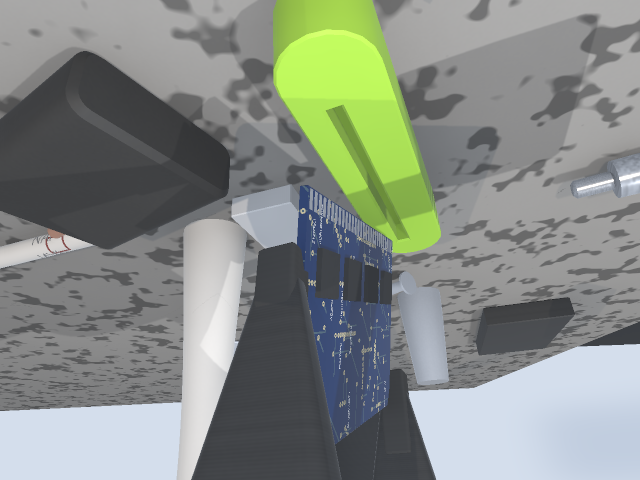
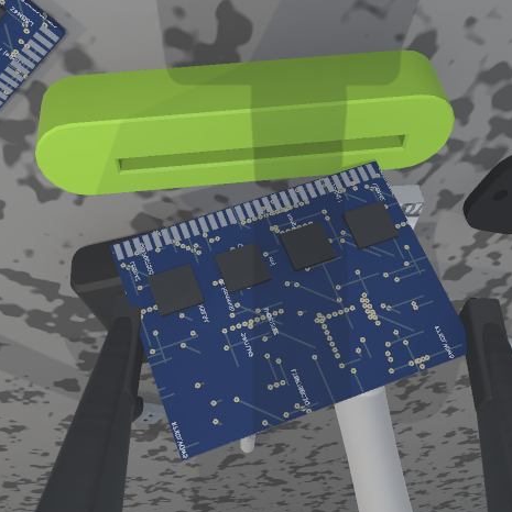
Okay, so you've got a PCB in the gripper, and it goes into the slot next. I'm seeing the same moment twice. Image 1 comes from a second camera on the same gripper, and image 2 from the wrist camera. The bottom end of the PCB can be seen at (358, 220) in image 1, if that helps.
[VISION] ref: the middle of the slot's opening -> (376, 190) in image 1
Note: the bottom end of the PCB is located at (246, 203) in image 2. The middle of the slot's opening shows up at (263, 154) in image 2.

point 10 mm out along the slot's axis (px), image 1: (381, 226)
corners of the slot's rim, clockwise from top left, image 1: (325, 112), (341, 107), (408, 239), (398, 241)
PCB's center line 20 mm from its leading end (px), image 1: (355, 308)
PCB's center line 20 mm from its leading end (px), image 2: (282, 285)
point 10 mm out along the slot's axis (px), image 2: (269, 188)
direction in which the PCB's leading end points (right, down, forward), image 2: [-0.35, -0.89, 0.30]
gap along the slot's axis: 9.5 mm
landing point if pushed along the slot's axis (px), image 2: (242, 171)
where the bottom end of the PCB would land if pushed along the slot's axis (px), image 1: (354, 185)
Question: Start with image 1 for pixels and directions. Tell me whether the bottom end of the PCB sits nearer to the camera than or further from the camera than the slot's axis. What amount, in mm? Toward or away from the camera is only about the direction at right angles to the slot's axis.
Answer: 3.5 mm nearer
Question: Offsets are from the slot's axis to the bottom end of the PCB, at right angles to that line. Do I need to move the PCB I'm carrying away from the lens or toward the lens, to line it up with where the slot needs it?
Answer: I need to move it away from the lens.
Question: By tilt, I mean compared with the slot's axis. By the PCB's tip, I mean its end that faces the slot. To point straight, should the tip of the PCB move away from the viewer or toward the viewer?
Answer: away
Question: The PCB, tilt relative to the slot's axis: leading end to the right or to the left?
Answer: right
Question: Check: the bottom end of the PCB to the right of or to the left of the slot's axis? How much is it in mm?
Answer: 5.1 mm left
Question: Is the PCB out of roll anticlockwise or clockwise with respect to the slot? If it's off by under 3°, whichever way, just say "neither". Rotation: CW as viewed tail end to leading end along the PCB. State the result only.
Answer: neither
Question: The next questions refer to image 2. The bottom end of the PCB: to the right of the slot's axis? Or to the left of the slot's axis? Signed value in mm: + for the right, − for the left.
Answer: -5.1
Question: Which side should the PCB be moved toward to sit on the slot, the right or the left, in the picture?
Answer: right
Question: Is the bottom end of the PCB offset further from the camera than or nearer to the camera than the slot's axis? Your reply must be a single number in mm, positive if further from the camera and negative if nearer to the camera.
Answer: 3.6
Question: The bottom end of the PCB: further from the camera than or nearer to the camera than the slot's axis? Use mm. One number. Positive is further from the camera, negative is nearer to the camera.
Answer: 3.6
